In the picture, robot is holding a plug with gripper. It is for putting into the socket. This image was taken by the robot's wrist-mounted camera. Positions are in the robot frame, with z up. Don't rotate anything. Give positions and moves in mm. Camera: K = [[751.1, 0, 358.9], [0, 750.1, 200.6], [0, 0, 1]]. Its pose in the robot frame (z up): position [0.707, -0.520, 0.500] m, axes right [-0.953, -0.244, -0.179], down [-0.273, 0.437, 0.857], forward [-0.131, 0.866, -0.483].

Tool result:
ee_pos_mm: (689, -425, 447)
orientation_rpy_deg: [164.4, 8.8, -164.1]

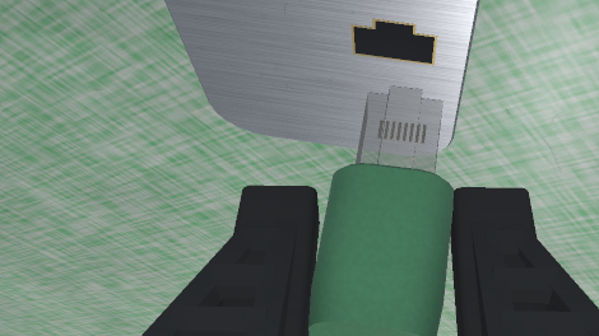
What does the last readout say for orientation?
[164.4, 8.8, -164.1]

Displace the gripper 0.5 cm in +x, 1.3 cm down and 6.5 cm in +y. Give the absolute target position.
(694, -360, 434)

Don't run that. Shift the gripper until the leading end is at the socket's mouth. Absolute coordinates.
(694, -430, 440)
